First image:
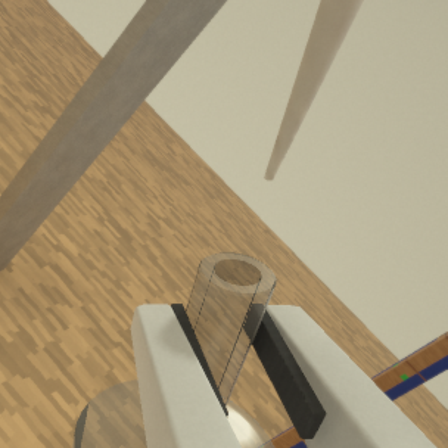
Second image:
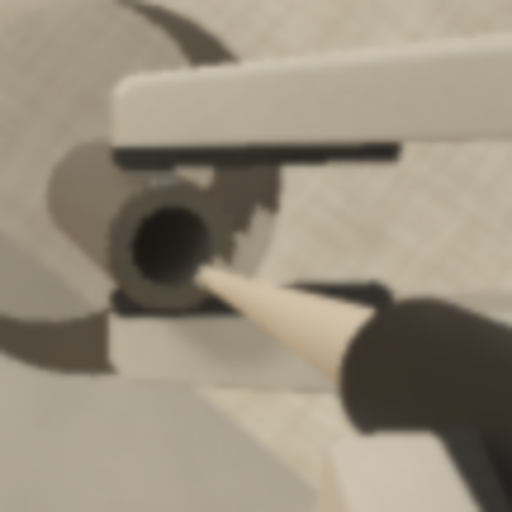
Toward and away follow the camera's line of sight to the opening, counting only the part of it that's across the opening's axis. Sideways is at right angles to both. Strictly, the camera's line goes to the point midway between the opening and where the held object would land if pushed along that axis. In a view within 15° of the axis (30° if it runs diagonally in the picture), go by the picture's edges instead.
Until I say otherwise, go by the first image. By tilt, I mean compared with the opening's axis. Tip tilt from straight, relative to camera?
6° away from the camera.

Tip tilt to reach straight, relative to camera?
6° toward the camera.

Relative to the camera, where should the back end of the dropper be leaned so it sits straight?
Away from the camera

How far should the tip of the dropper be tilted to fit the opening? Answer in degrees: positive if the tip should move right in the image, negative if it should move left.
+3°

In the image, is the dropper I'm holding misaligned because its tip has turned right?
No

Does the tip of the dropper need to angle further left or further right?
Further right
